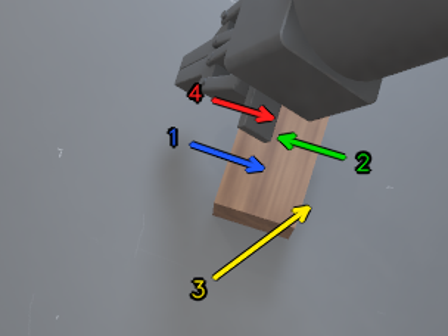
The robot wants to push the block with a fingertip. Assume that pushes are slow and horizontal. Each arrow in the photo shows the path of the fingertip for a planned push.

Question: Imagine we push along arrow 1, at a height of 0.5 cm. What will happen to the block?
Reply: It slides along with almost no turn.
